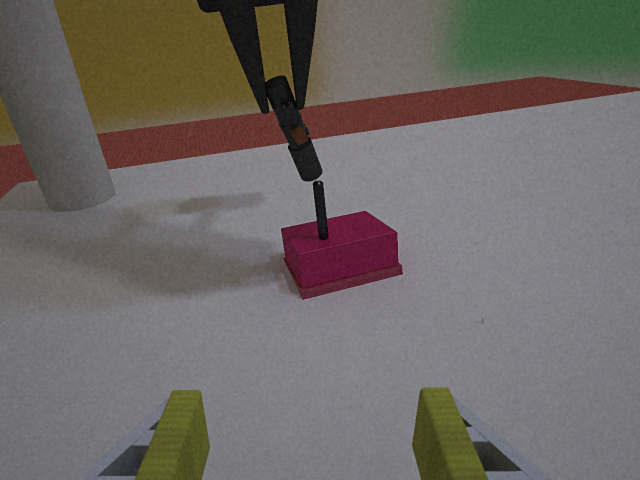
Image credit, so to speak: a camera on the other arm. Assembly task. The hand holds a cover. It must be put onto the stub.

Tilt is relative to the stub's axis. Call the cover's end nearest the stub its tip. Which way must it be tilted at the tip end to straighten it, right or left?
left

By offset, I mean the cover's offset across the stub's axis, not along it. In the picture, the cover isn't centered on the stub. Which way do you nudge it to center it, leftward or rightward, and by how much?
Rightward, 2.9 mm

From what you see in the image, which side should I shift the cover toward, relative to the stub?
The right

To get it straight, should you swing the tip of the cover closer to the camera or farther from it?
closer
